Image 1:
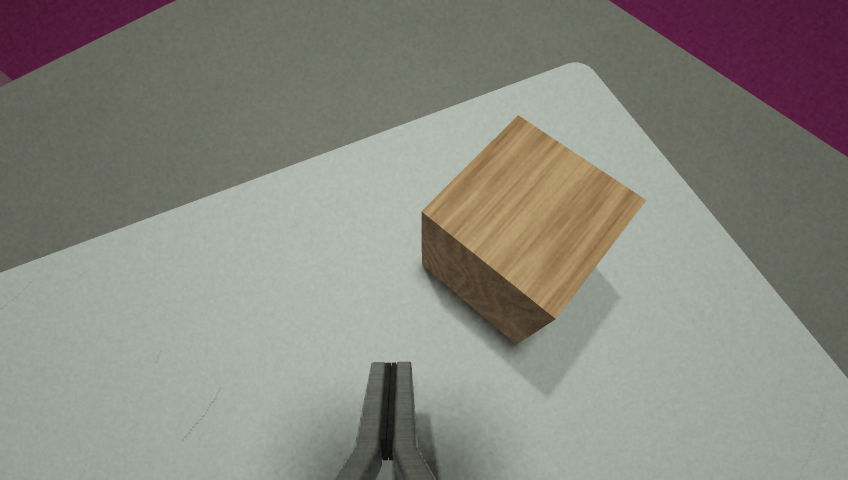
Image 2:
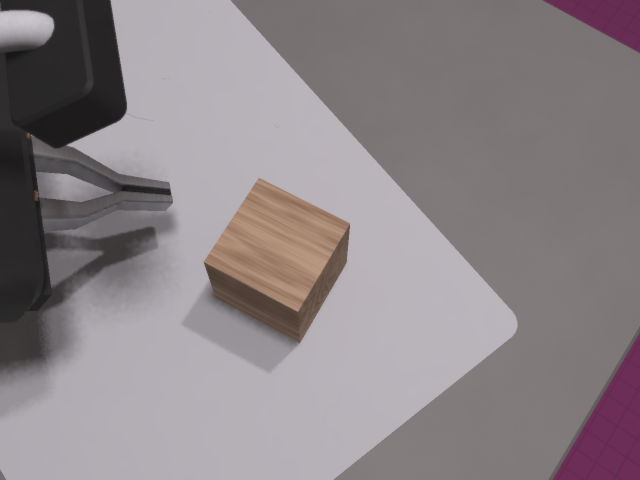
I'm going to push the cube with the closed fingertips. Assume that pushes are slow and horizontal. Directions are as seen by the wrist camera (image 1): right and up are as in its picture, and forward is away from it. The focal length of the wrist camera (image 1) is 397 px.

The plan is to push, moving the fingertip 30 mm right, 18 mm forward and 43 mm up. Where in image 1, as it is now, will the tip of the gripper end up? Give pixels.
[475, 244]

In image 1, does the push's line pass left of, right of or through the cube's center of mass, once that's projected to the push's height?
Left of it

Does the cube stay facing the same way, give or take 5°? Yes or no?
No

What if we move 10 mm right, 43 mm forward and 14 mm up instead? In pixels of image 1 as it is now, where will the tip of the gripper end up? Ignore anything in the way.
[421, 309]

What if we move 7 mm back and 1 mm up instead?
[390, 377]
